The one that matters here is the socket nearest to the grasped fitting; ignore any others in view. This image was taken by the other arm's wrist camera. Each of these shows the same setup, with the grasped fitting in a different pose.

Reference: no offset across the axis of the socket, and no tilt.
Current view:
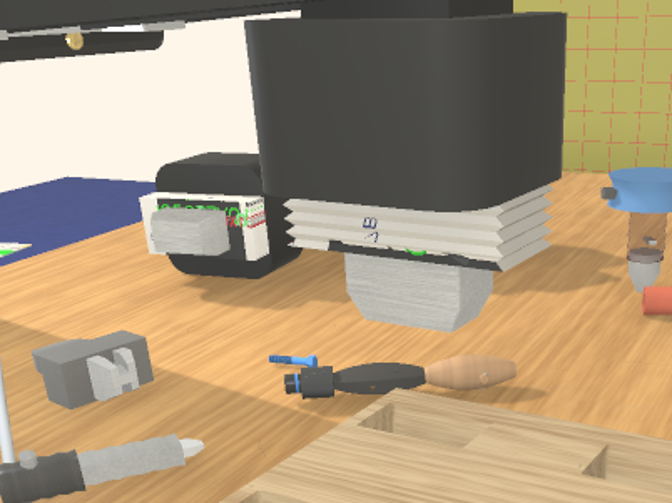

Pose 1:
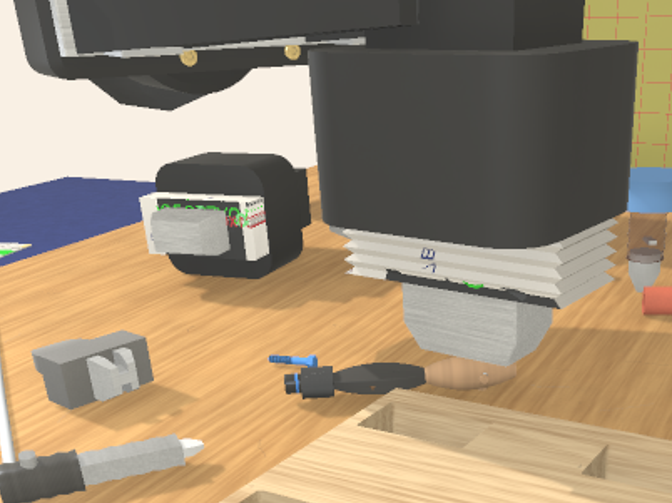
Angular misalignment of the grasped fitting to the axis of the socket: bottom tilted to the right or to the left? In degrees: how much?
0 degrees

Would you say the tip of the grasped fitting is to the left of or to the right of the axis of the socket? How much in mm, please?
Right, 13.7 mm

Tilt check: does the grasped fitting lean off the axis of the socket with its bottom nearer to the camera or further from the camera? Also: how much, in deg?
0 degrees
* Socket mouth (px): (425, 423)
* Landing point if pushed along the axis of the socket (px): (478, 435)

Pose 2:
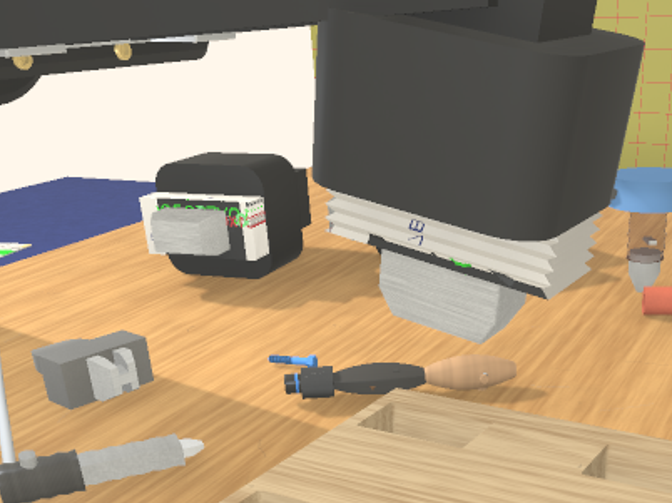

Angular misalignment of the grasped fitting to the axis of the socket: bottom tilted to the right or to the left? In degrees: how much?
Left, 8 degrees

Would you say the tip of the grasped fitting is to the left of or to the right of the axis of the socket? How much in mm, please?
Right, 6.8 mm

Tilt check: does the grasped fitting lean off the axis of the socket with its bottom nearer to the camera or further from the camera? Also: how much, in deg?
Further, 5 degrees
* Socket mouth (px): (425, 423)
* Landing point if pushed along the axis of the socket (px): (451, 425)

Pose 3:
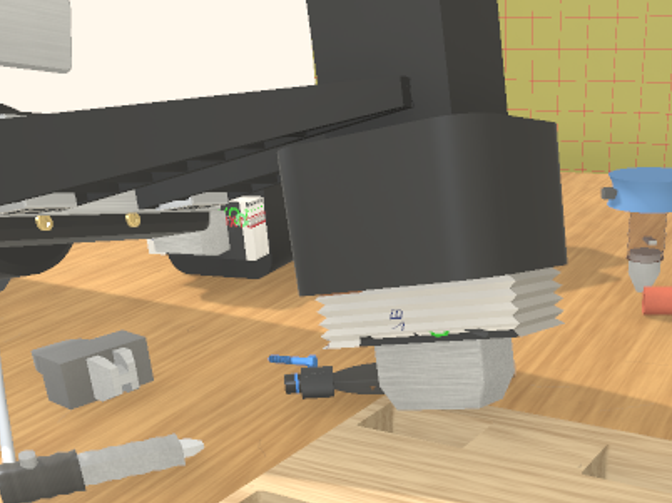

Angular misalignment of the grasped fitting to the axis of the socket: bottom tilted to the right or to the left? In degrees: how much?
Right, 5 degrees

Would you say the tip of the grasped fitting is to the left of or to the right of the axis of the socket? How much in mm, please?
Right, 6.6 mm

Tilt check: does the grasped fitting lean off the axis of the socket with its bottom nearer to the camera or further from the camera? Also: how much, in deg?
Nearer, 14 degrees
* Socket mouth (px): (425, 423)
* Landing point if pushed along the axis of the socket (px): (450, 417)

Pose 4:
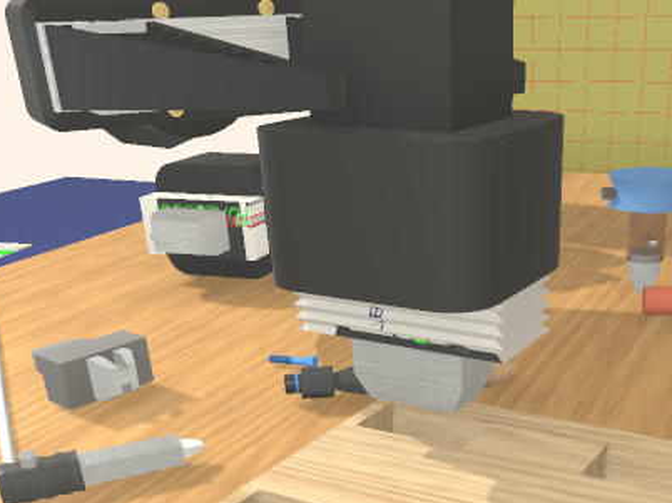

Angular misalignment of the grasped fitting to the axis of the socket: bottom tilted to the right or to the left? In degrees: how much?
0 degrees

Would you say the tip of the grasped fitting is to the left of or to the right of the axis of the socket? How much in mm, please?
0.0 mm

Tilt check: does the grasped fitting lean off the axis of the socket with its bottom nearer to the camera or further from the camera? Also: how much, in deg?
0 degrees
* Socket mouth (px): (425, 423)
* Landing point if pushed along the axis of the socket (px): (425, 423)

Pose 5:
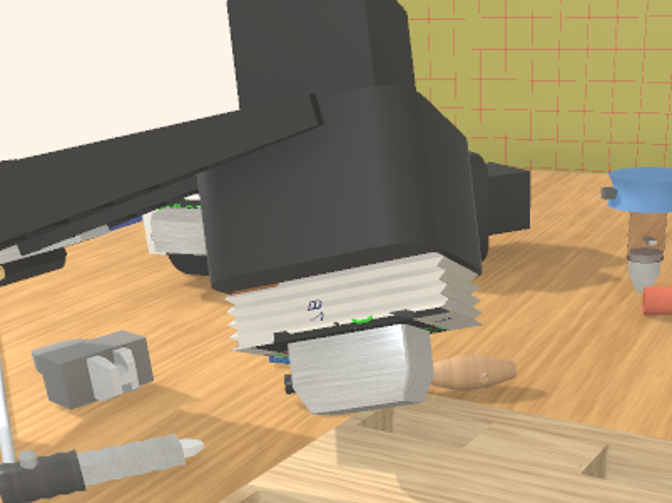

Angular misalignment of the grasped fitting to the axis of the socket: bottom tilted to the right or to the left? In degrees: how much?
Right, 4 degrees

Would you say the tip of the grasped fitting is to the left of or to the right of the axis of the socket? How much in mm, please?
Left, 14.6 mm

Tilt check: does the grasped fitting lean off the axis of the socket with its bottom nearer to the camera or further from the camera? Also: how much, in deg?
Nearer, 27 degrees
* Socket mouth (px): (425, 423)
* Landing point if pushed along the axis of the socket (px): (369, 436)

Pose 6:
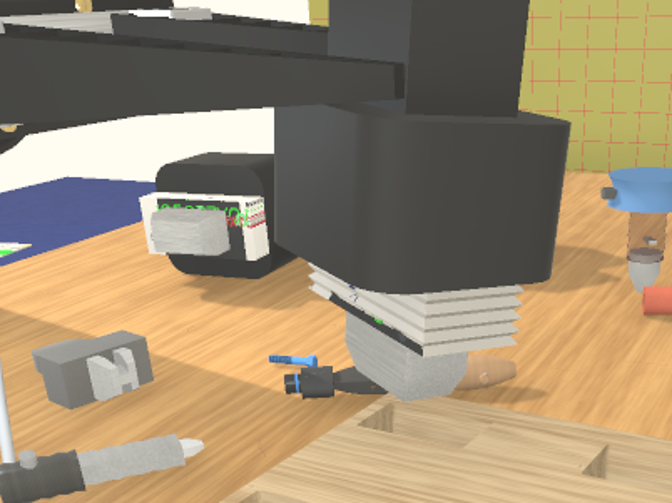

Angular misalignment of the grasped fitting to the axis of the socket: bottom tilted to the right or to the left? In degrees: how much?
Left, 6 degrees

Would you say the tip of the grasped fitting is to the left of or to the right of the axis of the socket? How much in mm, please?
Left, 5.5 mm

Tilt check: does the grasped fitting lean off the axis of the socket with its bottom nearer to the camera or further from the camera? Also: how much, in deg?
Nearer, 1 degree
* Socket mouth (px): (425, 423)
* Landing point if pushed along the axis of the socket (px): (404, 420)

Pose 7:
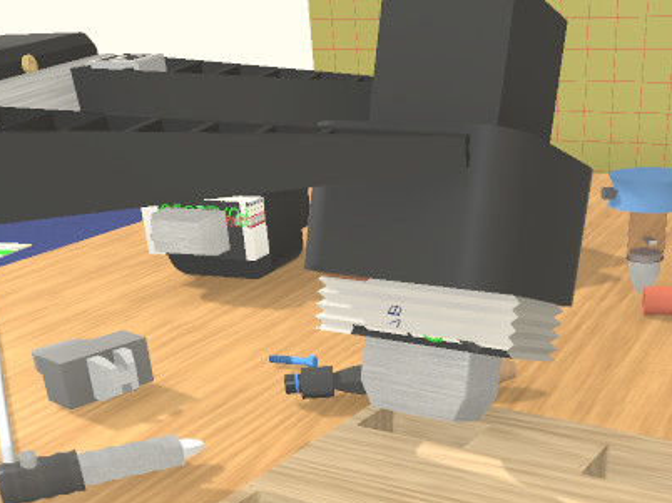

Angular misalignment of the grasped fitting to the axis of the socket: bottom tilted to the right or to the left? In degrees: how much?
Left, 9 degrees

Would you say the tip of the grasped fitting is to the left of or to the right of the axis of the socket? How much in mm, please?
Right, 0.1 mm

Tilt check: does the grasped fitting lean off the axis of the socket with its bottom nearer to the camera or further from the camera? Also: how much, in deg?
Nearer, 17 degrees
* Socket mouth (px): (425, 423)
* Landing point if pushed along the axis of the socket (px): (425, 423)
